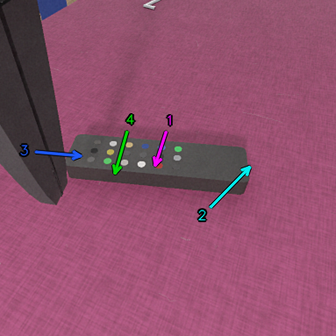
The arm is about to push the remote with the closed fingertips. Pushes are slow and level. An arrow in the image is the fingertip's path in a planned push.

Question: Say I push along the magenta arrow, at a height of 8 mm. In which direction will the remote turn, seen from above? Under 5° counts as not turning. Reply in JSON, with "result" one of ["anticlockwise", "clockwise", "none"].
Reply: {"result": "none"}
